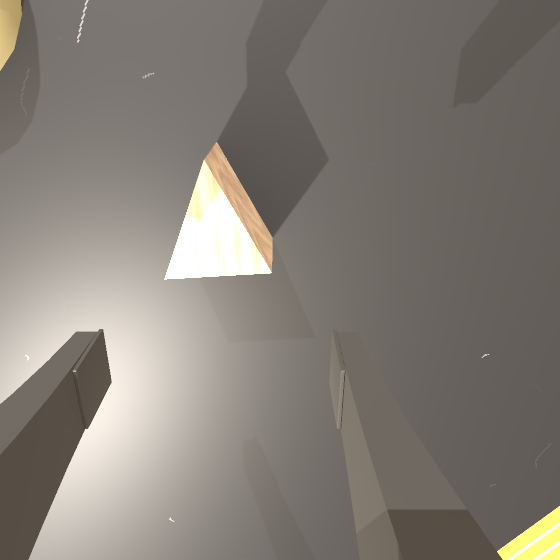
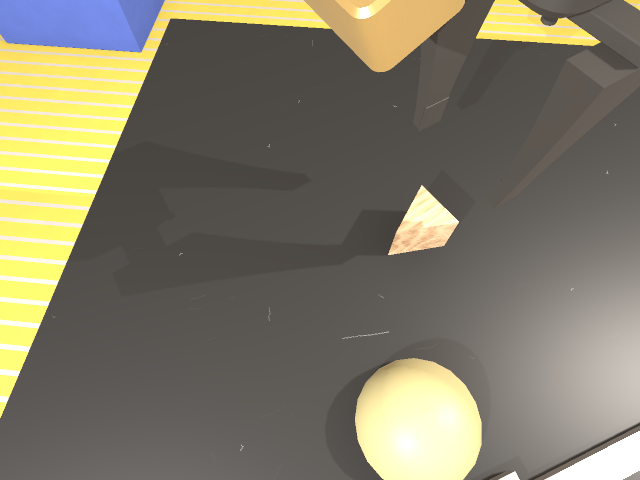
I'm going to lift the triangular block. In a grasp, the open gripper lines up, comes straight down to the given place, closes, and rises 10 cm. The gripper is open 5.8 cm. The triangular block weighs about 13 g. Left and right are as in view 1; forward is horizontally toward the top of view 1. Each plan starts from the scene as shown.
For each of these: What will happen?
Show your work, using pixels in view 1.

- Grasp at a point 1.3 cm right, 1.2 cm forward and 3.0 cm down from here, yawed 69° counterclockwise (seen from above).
Open fingertips: (239, 342) and (307, 180)
Their height above the table: 4.0 cm
Way in: clear.
Between the pads: nothing. They close 0.6 cm short of it.
Answer: The fingers miss it, and close on air.

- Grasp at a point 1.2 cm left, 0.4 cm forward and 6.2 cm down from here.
Open fingertips: (126, 254) and (282, 255)
Their height above the table: 0.9 cm
Way in: clear.
The fingers overlap it by 2.5 cm from their tips.
Width at the pads: 3.4 cm
Once gripped, the pads press on it head-on.
Weight: about 13 g
Center of mass: (219, 223), 1.1 cm horizontally from the middle of where it's gripped
The pads can hold that.
Answer: It's held firmly, and lifts cleanly.
